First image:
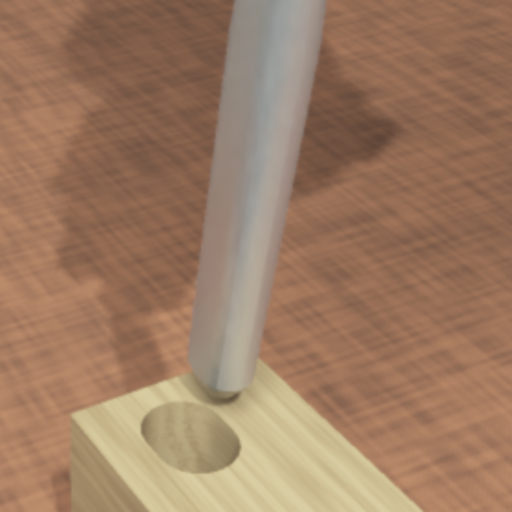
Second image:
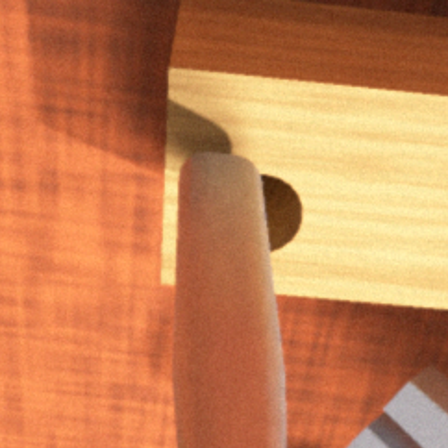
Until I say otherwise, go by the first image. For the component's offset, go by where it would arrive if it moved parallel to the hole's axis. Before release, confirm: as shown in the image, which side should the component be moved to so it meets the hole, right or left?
Left
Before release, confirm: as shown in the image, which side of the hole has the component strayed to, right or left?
Right
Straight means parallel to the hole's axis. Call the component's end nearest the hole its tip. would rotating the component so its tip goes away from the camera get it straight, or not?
no
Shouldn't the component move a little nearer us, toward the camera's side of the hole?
Yes
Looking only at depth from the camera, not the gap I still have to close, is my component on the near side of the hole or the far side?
It's on the far side.
